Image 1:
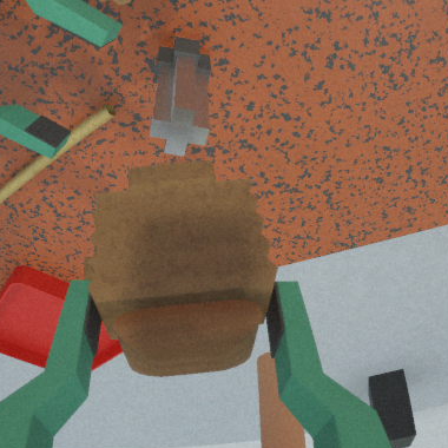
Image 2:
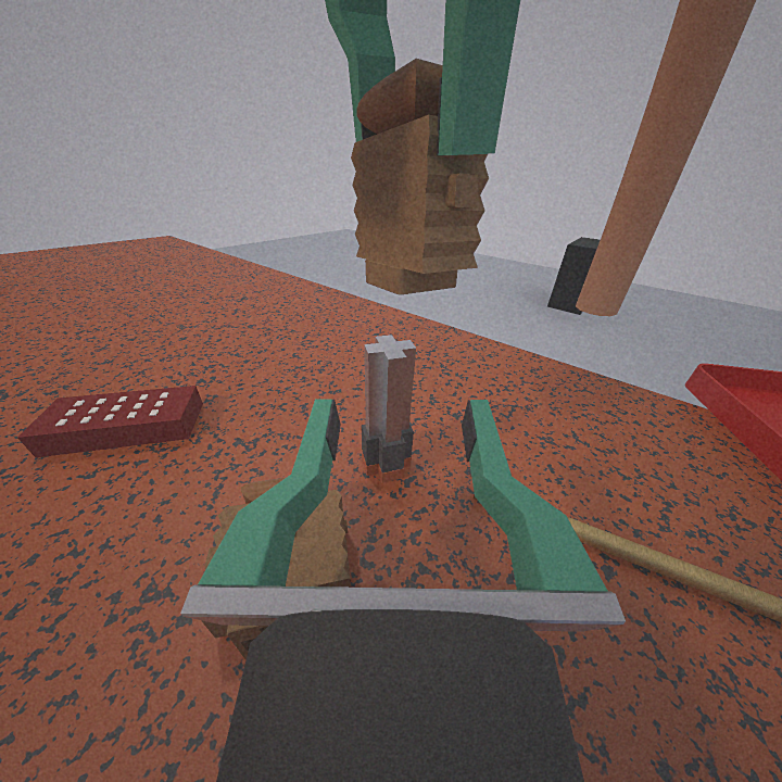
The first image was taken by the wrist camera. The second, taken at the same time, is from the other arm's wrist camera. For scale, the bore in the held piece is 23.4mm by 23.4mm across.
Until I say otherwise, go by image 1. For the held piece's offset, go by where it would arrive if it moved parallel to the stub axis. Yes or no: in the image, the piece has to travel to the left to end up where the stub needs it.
No

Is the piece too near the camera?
No

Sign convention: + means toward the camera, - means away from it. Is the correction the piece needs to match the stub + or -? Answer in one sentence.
The correction is +.

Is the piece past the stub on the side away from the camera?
Yes

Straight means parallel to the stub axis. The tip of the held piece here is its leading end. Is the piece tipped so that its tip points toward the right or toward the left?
Its tip points toward the left.

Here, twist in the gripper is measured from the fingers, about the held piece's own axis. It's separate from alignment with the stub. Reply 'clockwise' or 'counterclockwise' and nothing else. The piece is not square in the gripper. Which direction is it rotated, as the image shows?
counterclockwise

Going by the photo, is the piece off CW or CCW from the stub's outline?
It's off 14° CCW.

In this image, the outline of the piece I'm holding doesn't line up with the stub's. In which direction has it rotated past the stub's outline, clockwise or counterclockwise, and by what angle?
Counterclockwise, 14°.
